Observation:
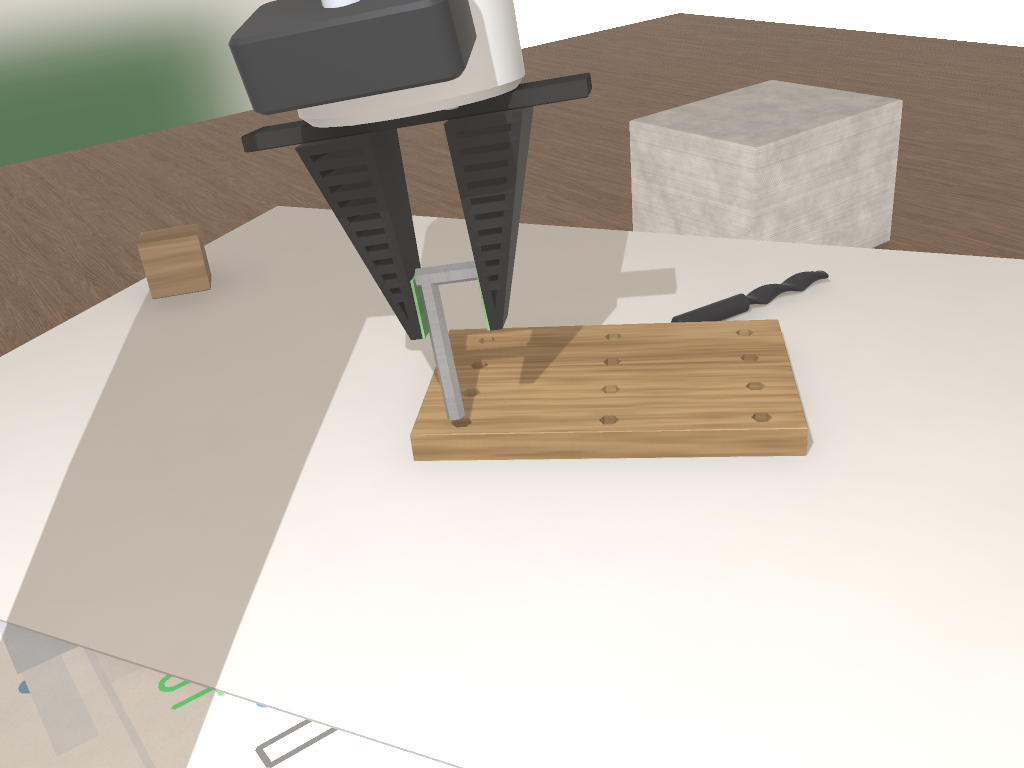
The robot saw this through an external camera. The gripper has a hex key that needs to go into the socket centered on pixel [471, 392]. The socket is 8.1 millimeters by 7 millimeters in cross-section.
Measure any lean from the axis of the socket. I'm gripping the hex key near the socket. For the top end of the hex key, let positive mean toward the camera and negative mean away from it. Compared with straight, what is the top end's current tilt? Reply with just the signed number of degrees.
-7
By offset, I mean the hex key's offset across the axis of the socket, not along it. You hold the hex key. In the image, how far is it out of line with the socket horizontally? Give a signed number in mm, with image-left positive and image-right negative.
+7.3 mm
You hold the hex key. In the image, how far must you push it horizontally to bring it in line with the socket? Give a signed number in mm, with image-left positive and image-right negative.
-7.3 mm
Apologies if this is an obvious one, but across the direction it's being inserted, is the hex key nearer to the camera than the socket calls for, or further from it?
nearer
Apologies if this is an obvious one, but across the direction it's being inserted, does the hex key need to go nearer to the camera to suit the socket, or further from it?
further
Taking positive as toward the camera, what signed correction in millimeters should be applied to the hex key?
-28.6 mm
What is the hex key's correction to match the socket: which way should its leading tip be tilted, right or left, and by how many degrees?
Left, 4 degrees
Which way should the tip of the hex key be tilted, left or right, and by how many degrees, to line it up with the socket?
Left, 4 degrees
